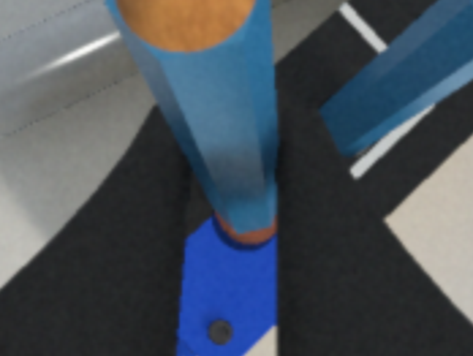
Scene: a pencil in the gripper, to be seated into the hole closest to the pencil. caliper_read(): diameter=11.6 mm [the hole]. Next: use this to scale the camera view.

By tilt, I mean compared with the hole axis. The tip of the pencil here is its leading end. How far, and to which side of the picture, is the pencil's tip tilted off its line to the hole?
13° to the right
